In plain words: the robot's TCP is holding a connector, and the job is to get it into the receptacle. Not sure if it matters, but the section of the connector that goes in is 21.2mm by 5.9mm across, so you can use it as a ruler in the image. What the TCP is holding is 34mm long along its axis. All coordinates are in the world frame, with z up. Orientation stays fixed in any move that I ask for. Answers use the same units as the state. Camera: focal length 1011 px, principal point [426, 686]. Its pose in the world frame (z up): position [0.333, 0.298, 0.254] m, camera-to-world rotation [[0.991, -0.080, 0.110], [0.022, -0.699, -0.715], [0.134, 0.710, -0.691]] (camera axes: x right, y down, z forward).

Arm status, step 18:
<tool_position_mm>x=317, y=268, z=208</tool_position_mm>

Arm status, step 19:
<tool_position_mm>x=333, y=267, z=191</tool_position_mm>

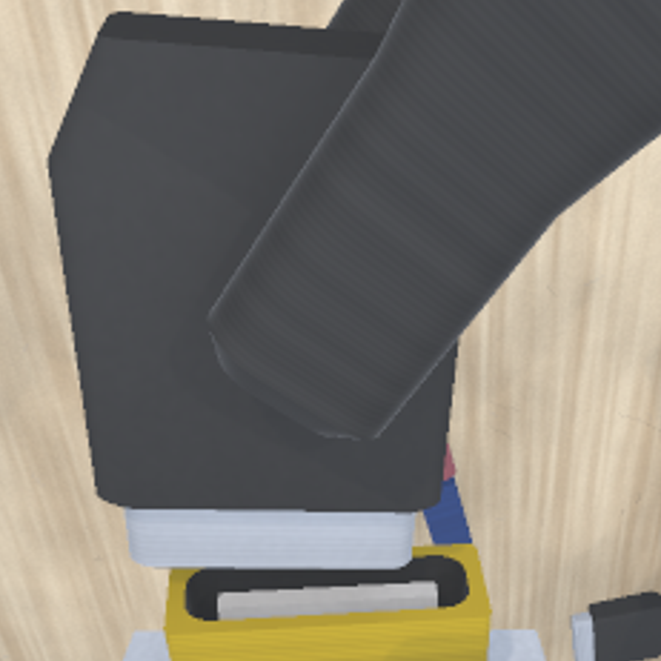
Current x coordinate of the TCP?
333 mm
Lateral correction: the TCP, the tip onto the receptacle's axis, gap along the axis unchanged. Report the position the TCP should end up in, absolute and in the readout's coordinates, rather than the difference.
x=337, y=267, z=193
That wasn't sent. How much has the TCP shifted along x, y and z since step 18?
x=16, y=-1, z=-17
